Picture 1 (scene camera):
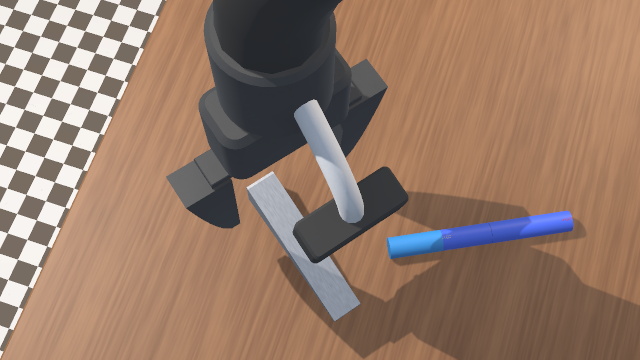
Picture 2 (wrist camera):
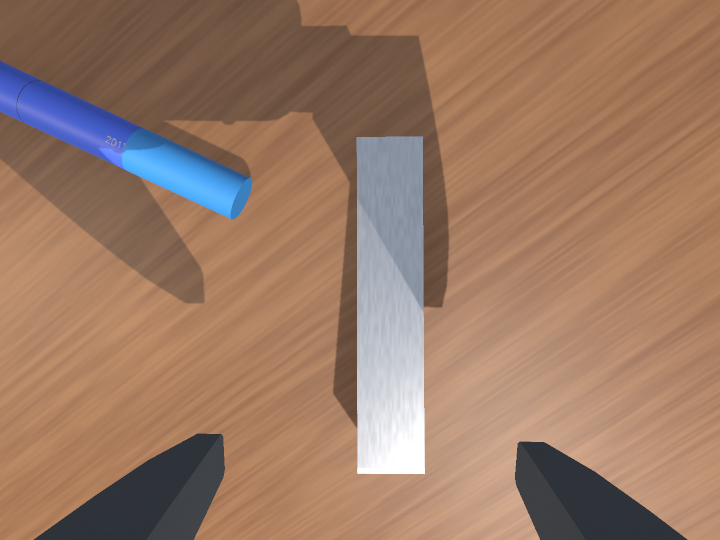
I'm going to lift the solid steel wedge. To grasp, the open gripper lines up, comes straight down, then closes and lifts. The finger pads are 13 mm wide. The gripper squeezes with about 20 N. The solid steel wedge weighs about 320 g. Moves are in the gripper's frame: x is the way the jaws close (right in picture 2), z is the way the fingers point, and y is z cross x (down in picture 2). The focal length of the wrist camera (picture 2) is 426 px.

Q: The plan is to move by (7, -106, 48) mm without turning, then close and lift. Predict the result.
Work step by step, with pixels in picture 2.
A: Open fingertips: (277, 94) and (514, 95)
Their height above the table: 5 mm
Way in: clear.
Between the pads: nothing. They close 14 mm to the side of it.
Answer: The fingers miss it, and close on air.

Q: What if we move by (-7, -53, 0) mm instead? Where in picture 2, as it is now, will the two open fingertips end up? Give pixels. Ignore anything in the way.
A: (187, 269) and (502, 273)

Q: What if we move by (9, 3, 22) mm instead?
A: (272, 421) and (520, 427)

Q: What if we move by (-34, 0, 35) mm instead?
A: (165, 393) and (389, 398)
